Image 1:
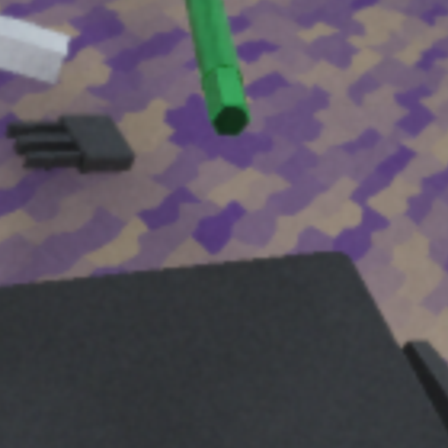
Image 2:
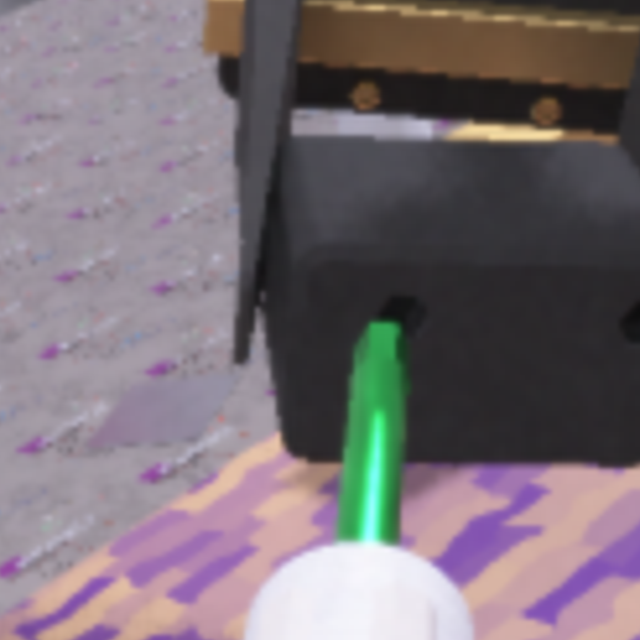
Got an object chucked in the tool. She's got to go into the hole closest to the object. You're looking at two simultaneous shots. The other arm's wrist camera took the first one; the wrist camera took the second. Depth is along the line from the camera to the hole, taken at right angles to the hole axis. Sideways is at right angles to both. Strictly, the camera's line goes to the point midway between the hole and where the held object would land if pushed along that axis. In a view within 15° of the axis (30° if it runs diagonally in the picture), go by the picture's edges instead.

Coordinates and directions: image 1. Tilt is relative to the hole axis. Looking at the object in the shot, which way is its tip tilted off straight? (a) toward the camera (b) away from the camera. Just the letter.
a
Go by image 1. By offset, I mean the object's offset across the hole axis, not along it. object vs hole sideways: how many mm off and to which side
10 mm, right
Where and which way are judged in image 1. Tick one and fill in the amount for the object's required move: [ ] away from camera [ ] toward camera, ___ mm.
Away from camera, 5 mm
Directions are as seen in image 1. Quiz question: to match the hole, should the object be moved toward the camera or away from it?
Away from it
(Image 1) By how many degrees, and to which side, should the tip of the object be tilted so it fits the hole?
8° to the right
